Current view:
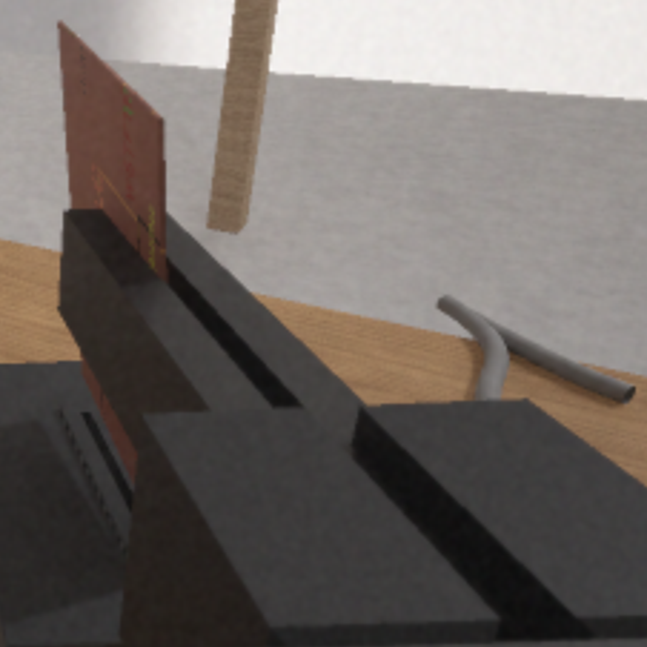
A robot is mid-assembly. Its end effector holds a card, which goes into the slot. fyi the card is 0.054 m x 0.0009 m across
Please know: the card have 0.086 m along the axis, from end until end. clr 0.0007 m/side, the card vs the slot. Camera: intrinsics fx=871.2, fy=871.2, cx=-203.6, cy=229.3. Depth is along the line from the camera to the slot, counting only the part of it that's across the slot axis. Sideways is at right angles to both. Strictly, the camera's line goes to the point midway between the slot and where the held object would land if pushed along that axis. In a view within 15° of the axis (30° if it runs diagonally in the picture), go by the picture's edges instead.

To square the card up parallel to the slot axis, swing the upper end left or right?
Right
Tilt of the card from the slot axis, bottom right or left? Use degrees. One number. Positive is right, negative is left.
6
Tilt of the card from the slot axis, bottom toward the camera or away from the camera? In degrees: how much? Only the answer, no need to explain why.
8 degrees away
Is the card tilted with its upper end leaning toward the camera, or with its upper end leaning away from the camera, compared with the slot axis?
Toward
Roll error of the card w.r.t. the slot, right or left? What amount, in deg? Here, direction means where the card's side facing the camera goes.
0 degrees
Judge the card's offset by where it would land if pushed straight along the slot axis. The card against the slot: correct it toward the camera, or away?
toward the camera
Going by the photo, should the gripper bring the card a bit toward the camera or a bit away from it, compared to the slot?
A bit toward the camera, 3.0 mm.
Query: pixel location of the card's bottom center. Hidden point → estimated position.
(120, 452)
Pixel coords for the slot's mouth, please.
(123, 487)
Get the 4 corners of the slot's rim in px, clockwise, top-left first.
(80, 412), (90, 411), (181, 586), (167, 587)
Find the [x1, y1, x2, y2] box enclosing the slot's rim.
[80, 411, 181, 587]
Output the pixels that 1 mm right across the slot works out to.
5.2
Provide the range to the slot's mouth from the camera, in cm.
20.2 cm
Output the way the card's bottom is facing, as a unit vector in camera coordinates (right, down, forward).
[0.20, 0.87, 0.45]
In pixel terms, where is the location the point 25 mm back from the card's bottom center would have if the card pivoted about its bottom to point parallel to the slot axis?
(130, 348)
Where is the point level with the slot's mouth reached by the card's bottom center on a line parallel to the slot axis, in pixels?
(118, 477)
